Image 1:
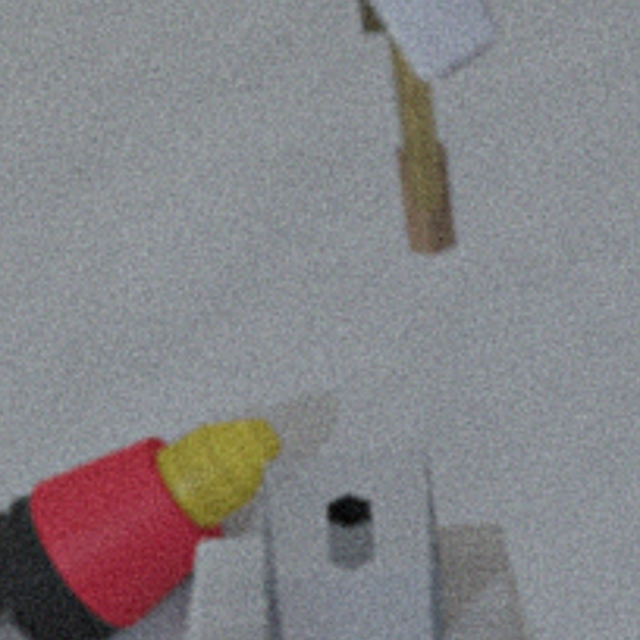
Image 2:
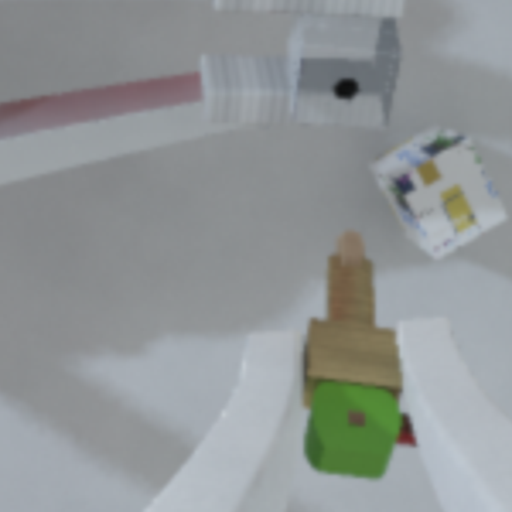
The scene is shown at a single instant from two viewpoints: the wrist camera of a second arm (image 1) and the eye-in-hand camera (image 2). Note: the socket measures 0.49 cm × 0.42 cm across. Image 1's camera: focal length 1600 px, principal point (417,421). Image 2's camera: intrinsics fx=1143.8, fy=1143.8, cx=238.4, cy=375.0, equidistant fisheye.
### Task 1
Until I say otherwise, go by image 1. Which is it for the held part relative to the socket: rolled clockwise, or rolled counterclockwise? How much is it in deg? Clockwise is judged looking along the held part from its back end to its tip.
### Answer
1° clockwise
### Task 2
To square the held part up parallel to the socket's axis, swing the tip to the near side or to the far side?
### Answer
Near side
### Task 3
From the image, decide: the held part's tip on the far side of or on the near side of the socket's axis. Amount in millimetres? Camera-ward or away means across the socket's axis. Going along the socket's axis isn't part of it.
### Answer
0.3 mm to the far side
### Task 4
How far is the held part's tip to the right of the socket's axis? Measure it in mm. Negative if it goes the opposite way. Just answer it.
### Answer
8.0
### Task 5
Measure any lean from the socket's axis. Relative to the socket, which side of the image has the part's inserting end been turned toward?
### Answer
Right
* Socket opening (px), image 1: (349,511)
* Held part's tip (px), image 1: (432,240)
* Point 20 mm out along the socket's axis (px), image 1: (337,336)
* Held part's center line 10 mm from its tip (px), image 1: (419,136)
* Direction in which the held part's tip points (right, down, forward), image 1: [0.10, 0.71, 0.70]
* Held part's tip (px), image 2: (350,240)
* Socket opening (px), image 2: (346,89)
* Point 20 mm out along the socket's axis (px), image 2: (354,162)
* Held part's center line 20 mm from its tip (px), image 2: (351,326)
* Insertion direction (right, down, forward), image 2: [0.01, -0.75, 0.67]
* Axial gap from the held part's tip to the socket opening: 28.9 mm
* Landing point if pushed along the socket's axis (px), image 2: (338,127)
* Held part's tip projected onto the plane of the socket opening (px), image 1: (436,505)
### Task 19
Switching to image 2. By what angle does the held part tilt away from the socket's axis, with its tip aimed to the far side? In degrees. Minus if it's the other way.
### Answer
6
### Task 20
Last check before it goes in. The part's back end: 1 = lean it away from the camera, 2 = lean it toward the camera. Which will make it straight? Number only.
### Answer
1
